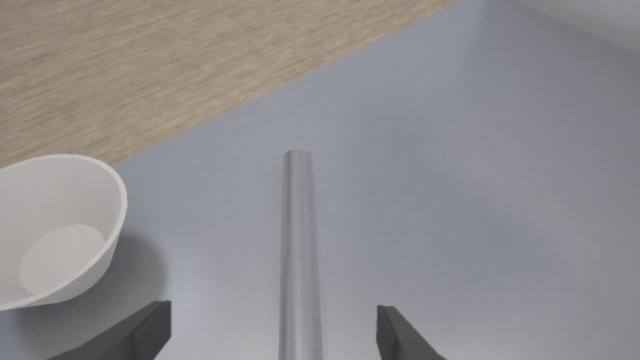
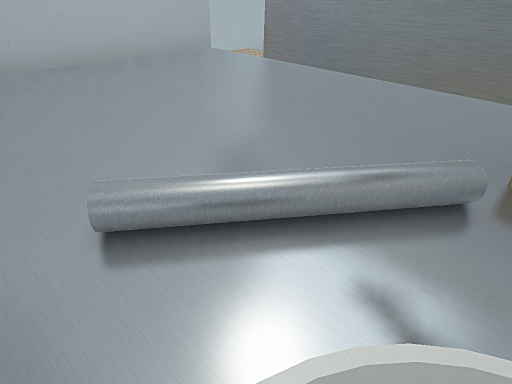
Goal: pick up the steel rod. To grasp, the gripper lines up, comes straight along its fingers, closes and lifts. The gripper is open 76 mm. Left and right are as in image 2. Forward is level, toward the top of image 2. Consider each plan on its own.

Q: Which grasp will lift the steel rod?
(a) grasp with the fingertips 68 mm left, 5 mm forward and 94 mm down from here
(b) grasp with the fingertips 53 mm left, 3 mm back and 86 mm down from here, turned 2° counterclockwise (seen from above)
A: (a)

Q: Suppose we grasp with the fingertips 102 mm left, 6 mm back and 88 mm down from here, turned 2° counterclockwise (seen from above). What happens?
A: It slips out of the fingers as they lift.

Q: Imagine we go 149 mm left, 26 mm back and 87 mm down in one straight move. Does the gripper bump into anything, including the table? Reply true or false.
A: false
